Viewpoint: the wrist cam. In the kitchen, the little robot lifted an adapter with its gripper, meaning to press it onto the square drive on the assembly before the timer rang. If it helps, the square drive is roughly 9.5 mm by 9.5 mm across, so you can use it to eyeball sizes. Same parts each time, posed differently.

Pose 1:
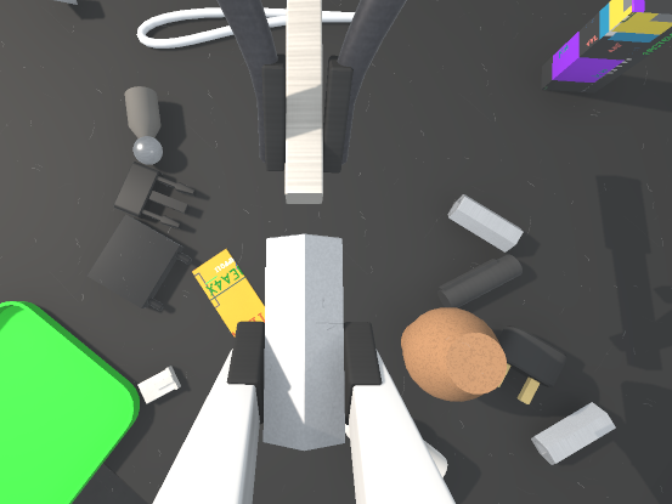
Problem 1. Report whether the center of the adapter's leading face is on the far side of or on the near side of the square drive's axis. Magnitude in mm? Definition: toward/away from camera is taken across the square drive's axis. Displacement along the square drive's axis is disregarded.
0.0 mm

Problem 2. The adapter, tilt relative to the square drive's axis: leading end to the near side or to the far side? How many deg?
0°

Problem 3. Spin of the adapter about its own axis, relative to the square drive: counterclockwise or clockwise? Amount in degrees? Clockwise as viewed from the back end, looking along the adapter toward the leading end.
0°

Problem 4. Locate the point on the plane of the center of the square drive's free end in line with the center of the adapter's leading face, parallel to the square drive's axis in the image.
(304, 198)

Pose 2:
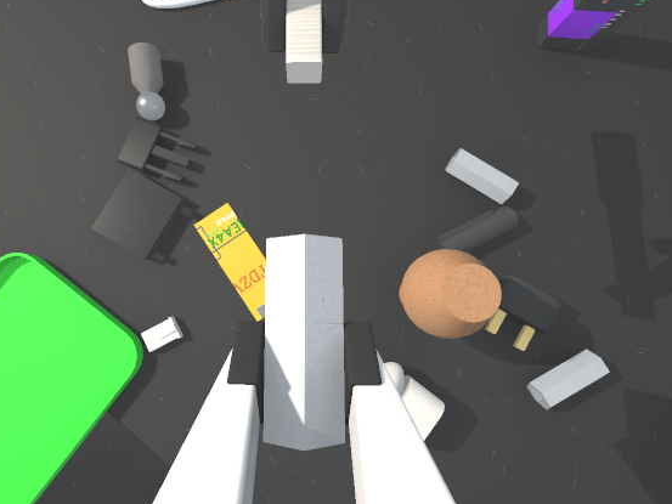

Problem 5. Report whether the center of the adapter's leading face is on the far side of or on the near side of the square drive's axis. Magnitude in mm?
0.1 mm to the near side

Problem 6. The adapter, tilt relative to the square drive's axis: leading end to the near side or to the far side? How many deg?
0°

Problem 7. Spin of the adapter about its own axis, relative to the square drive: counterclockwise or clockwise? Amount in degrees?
0°

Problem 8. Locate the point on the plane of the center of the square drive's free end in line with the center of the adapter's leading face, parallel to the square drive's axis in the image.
(304, 72)

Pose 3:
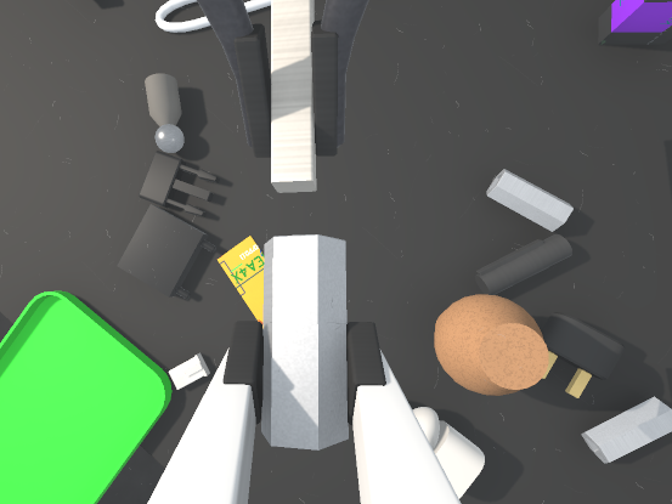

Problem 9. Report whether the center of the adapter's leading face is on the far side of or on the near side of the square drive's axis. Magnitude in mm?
9.6 mm to the far side

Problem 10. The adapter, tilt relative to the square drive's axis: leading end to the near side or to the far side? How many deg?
3° to the far side

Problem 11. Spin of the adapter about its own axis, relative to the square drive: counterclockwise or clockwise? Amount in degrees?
24° clockwise

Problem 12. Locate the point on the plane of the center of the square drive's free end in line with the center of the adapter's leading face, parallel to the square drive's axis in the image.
(303, 197)

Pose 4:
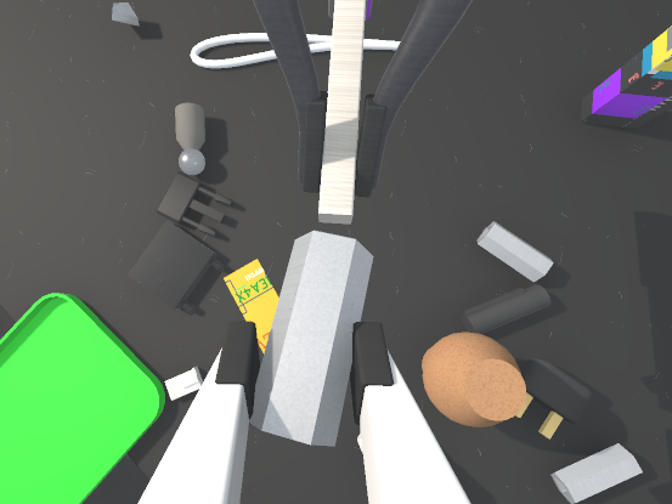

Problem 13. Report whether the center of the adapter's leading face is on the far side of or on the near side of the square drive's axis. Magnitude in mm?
6.7 mm to the near side

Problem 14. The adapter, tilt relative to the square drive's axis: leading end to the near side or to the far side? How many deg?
8° to the far side

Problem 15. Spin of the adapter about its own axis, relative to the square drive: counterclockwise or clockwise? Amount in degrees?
29° clockwise

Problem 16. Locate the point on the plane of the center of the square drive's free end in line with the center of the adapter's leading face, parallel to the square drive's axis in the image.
(336, 212)

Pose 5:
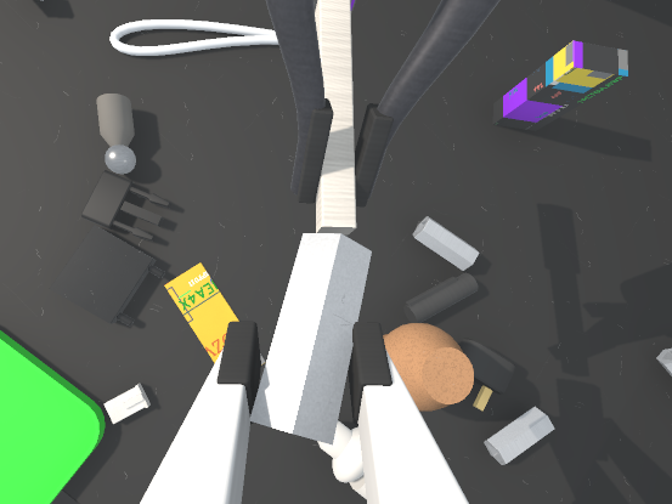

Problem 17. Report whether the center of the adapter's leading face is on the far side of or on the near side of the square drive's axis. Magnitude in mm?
1.3 mm to the near side

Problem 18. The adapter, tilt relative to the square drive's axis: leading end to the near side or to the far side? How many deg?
16° to the far side

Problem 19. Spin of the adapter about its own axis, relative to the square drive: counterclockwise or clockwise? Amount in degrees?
5° counterclockwise

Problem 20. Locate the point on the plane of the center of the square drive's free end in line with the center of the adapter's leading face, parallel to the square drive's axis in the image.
(334, 229)
